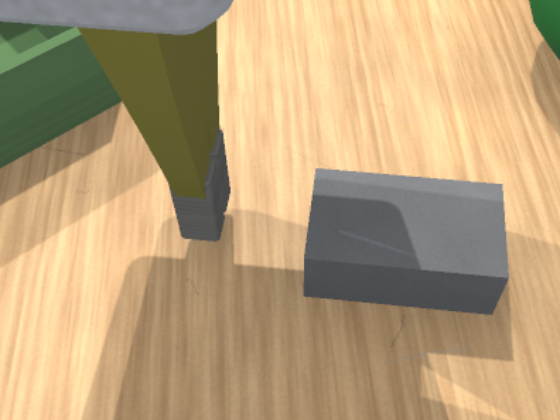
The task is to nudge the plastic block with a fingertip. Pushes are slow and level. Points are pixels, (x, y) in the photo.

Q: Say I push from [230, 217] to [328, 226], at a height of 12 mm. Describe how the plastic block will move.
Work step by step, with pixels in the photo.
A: In the photo, it goes mostly right.
The center of mass is at [402, 240]. Projected to the push's height, it's at [404, 233].
The push's line passes through the center of mass.
Pushing right, through the center of mass, slides it with almost no turn.
Answer: It slides along with almost no turn.
